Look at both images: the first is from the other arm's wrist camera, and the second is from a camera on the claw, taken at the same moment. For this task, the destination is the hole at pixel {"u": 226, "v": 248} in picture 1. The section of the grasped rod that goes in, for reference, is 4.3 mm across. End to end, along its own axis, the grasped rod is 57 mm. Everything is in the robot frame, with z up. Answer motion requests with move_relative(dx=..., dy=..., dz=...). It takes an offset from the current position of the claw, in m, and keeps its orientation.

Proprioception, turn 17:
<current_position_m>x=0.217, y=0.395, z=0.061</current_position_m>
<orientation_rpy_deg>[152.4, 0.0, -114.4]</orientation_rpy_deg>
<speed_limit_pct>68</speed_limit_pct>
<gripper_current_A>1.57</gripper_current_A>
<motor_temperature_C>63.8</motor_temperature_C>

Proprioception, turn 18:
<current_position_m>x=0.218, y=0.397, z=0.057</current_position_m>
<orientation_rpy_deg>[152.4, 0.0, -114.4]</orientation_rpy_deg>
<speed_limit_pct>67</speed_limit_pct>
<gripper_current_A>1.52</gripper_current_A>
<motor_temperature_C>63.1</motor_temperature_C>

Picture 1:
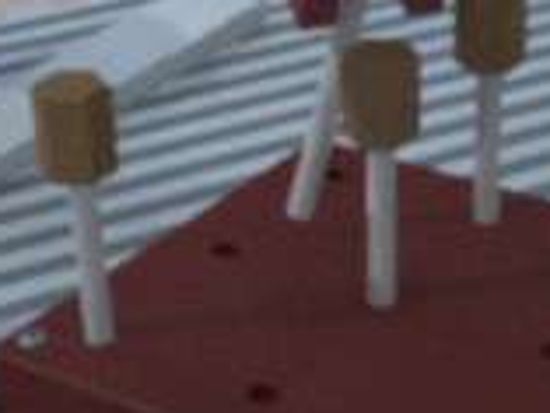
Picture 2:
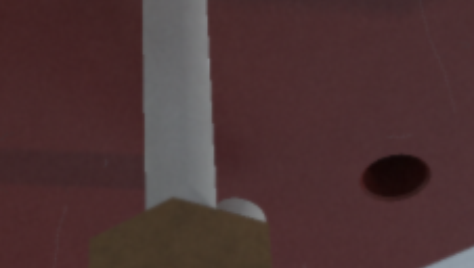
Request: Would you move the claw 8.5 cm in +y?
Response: move_relative(dx=0.000, dy=0.085, dz=0.000)

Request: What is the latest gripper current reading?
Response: 1.52 A

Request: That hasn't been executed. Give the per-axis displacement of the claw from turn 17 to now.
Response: x=0.001, y=0.002, z=-0.004

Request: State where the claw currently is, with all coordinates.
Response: x=0.218, y=0.397, z=0.057
